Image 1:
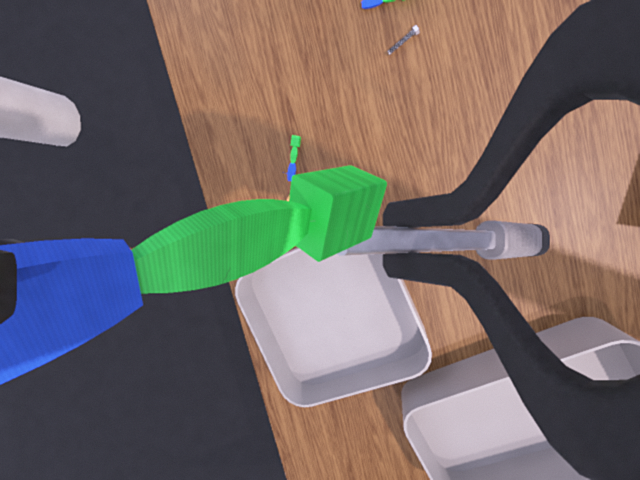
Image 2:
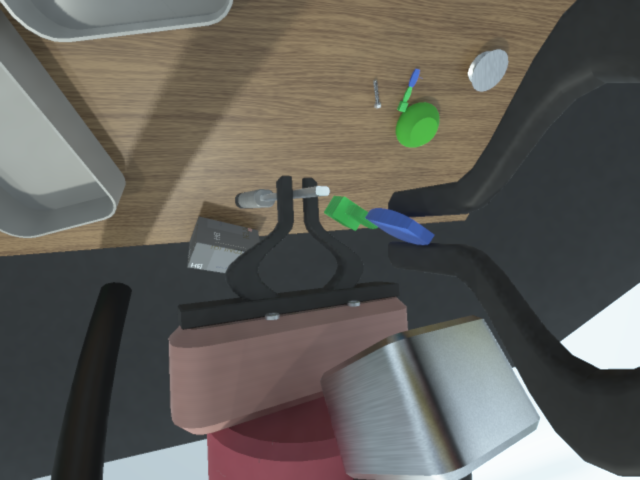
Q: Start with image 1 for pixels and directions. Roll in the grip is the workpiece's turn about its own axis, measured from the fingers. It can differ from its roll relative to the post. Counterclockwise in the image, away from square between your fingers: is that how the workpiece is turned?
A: No
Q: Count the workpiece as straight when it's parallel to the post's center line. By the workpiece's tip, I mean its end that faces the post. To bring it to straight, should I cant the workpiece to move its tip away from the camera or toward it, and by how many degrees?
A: Tip toward the camera, 6°
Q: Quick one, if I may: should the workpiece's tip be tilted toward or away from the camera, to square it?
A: Toward
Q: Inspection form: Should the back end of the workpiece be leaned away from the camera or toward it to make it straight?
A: The back end should be leaned 6° away from the camera.
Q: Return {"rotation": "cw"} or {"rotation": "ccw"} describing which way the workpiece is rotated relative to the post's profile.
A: {"rotation": "cw"}
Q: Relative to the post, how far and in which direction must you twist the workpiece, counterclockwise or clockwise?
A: Twist it 30° counterclockwise.
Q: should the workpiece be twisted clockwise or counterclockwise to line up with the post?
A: counterclockwise
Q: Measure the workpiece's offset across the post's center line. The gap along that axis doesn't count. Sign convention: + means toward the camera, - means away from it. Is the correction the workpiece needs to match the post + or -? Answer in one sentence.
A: The correction is -.
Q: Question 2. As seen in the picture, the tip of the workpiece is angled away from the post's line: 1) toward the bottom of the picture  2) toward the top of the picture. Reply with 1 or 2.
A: 2
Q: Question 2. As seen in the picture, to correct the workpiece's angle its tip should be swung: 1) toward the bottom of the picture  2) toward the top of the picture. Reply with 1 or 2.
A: 1
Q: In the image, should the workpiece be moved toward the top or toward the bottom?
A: Bottom
